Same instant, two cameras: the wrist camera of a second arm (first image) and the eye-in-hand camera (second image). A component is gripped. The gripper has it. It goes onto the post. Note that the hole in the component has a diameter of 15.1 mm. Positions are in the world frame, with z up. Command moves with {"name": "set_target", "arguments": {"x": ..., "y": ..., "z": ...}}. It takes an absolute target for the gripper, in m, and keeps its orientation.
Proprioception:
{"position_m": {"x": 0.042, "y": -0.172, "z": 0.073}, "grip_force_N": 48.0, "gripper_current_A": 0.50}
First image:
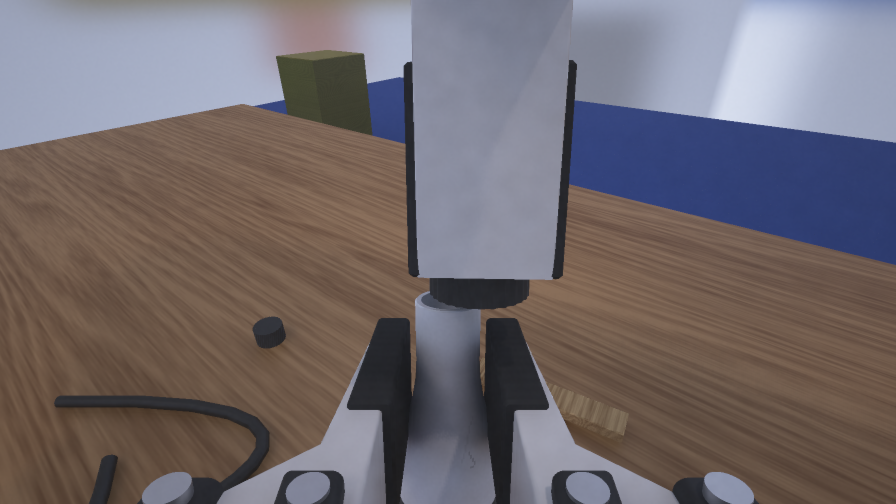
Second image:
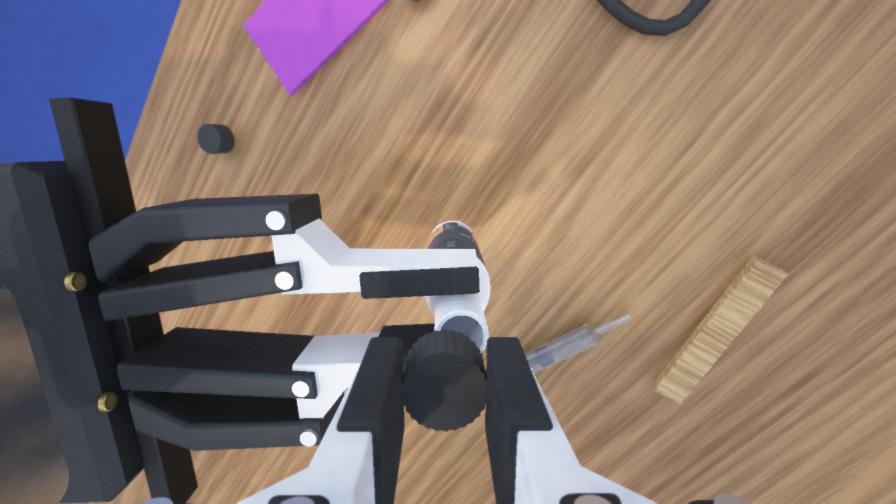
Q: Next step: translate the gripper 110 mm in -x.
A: {"name": "set_target", "arguments": {"x": -0.068, "y": -0.172, "z": 0.073}}
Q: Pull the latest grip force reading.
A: 48.0 N
